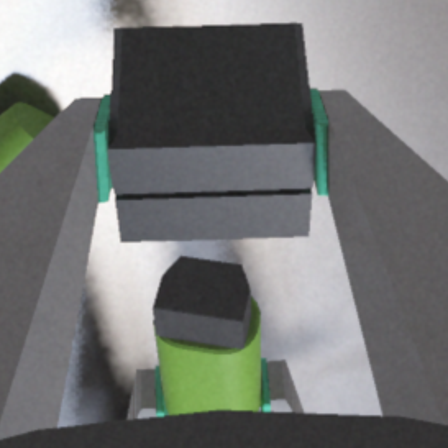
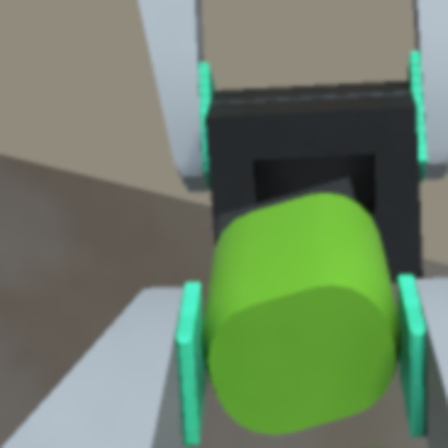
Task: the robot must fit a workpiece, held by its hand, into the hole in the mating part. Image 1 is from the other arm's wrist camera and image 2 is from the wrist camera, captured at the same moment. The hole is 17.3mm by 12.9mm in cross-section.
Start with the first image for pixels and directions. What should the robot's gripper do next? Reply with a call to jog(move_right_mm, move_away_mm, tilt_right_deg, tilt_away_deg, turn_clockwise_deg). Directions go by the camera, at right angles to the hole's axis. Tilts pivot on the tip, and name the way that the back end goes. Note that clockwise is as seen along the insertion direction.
jog(2.2, 1.7, -1, 0, 13)

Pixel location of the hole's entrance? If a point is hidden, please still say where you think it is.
(213, 177)

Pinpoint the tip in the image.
(204, 286)

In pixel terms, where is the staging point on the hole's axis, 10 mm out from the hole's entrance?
(214, 214)

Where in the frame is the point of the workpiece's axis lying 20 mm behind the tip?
(208, 343)

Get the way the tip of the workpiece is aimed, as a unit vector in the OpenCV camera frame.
[-0.02, -0.67, -0.75]

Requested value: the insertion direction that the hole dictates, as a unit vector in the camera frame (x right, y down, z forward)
[0.00, -0.66, -0.75]

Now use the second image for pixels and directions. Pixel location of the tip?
(298, 242)

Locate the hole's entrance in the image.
(316, 201)

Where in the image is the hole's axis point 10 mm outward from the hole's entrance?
(316, 218)

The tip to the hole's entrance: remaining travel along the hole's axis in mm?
29.2 mm

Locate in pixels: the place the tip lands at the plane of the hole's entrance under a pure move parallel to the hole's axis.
(300, 189)

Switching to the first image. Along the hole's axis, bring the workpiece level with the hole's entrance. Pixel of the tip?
(199, 186)
